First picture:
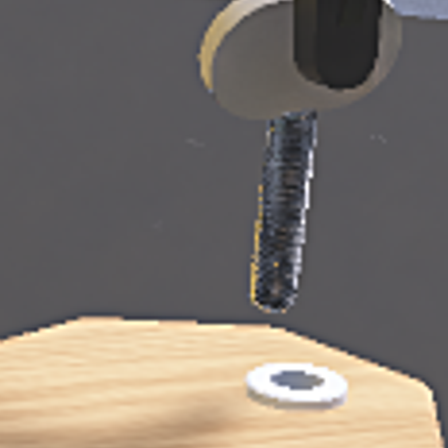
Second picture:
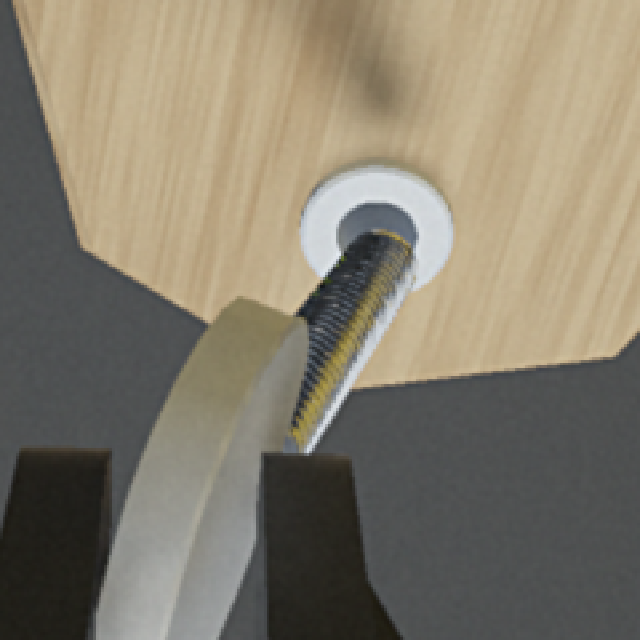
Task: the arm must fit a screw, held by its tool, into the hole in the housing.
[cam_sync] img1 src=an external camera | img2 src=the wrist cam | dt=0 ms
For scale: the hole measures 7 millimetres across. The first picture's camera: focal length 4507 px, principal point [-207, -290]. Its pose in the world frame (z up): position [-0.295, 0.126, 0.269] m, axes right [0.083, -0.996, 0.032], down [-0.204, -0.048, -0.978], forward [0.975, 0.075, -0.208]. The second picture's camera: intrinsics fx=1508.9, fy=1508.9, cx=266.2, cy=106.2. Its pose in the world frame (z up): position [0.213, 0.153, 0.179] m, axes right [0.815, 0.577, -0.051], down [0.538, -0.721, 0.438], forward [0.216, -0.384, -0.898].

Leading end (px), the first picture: [272, 298]
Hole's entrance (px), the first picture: [296, 380]
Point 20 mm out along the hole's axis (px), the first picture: [305, 230]
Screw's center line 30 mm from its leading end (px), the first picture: [294, 104]
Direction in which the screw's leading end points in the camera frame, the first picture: [-0.03, 0.86, 0.51]
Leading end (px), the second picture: [382, 263]
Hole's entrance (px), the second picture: [376, 236]
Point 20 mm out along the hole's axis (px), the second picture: [380, 376]
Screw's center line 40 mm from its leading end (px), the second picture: [189, 536]
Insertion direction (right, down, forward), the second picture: [0.05, -0.44, 0.90]
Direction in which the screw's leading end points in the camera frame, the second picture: [0.32, -0.27, 0.91]
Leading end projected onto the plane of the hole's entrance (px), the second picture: [379, 190]
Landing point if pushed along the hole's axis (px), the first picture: [267, 385]
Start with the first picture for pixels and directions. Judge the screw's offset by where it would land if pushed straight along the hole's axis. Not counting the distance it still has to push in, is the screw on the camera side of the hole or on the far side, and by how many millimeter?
On the camera side, 2.7 mm.
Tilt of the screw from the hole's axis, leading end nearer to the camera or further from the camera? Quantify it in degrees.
Further, 18°
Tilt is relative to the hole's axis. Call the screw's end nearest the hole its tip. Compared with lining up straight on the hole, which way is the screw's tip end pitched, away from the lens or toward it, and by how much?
Away from the lens, 18°
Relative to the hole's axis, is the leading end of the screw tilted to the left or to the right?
Left
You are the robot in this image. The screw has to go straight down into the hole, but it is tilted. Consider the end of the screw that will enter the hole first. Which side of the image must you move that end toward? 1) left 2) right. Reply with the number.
2
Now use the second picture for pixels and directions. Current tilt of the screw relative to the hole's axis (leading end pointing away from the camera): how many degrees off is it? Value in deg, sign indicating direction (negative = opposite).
10
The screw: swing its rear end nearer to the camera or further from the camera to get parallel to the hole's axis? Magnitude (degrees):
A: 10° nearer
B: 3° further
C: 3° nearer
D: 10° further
D
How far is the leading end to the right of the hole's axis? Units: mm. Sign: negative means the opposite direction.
0.4
